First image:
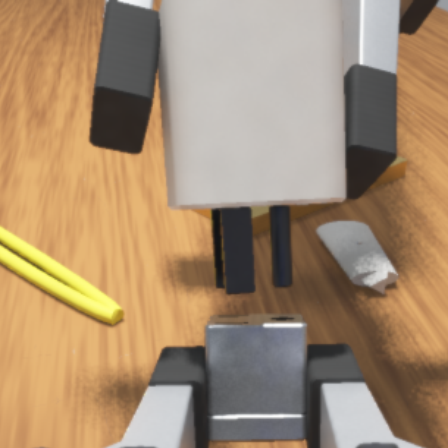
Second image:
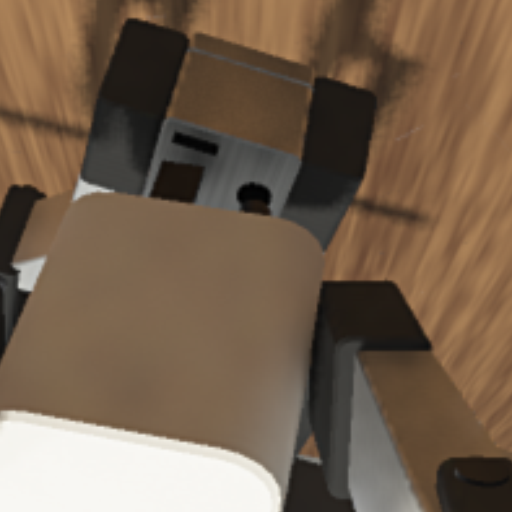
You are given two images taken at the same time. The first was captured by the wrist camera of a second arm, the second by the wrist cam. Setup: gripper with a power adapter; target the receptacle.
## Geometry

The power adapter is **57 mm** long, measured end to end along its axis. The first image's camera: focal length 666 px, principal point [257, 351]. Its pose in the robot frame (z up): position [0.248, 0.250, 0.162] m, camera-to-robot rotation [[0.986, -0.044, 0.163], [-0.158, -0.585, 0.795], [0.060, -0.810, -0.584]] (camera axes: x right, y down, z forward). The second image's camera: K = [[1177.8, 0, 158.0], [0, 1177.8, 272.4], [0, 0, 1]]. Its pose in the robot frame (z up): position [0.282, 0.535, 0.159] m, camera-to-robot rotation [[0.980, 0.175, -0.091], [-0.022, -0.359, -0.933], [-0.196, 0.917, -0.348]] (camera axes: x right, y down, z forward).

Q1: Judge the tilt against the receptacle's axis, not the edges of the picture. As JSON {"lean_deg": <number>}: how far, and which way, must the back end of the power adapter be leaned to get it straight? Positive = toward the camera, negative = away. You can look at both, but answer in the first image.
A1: {"lean_deg": -2}

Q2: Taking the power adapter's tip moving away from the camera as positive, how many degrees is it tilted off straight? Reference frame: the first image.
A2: 2°

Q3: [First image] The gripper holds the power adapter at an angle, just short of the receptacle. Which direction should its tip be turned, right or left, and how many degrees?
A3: Left, 2 degrees

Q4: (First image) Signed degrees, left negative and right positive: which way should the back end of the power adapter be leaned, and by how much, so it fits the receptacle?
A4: +2°

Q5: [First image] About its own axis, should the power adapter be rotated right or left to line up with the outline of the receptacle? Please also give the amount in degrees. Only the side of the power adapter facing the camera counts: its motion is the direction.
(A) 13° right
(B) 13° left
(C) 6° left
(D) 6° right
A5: B

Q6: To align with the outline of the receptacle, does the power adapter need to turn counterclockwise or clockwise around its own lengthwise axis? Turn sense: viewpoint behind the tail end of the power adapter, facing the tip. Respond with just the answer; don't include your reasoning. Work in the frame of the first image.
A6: clockwise

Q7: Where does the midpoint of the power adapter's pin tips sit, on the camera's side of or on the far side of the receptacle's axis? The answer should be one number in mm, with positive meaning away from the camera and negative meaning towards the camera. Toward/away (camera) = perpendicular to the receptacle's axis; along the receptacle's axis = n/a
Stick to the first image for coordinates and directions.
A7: 1.9
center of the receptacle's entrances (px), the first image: [255, 319]
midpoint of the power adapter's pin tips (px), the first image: [257, 288]
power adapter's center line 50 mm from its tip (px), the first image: [245, 47]
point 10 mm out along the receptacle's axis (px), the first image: [255, 273]
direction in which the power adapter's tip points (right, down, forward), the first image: [0.05, 0.98, 0.21]
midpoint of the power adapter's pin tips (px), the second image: [216, 204]
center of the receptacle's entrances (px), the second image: [217, 185]
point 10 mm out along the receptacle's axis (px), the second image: [207, 227]
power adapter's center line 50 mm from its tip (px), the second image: [136, 474]
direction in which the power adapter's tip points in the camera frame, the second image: [0.23, -0.68, 0.70]
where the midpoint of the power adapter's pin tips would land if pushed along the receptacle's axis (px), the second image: [223, 177]
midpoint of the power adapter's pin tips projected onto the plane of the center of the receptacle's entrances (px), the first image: [257, 318]
